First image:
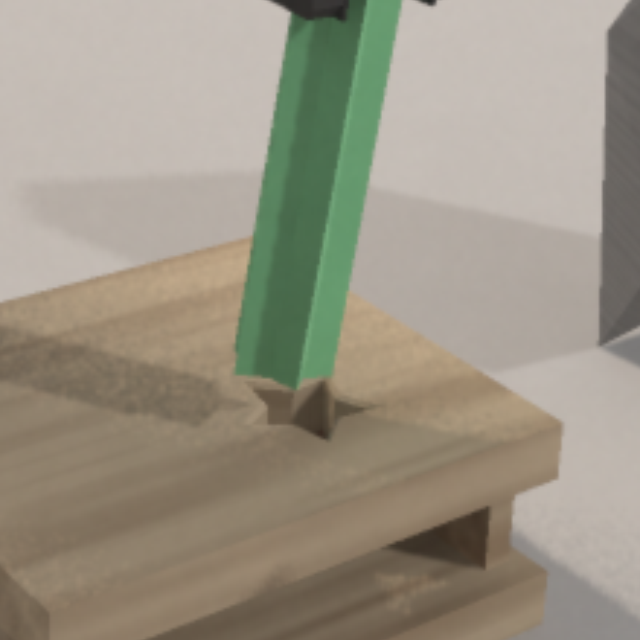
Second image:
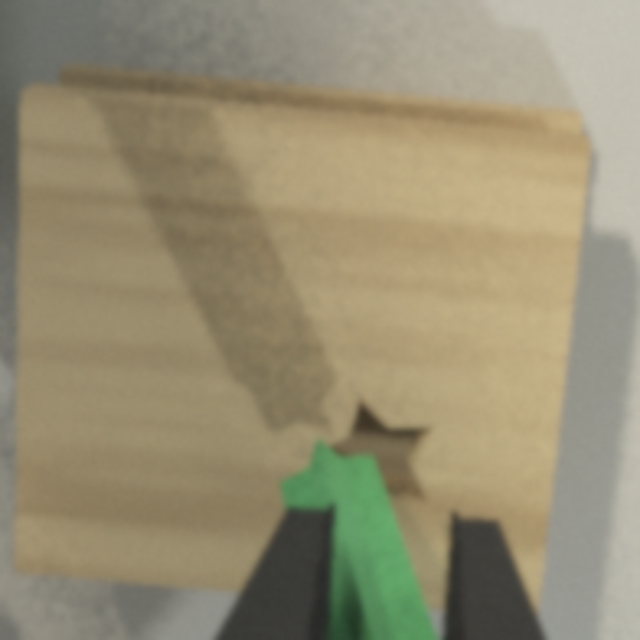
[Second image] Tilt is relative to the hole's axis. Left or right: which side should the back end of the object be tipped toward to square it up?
Left
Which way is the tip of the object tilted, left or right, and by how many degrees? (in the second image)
Left, 10 degrees
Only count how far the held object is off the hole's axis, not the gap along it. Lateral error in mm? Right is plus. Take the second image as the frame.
-4 mm
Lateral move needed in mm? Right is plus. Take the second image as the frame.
4 mm
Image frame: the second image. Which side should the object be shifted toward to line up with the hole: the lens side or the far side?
the lens side
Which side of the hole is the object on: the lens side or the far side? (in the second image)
the far side
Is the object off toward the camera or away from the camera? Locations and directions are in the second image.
away from the camera
